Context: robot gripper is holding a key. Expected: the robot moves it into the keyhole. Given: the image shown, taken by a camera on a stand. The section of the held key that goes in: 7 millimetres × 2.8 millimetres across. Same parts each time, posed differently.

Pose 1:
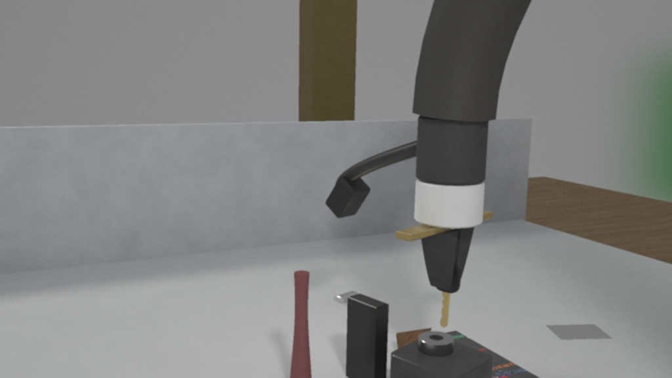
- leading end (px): [443, 327]
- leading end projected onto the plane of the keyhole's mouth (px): [442, 337]

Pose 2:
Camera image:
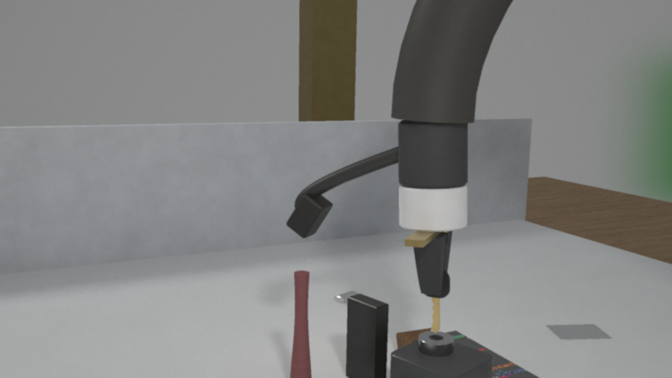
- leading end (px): [435, 332]
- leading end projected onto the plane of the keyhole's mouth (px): [435, 338]
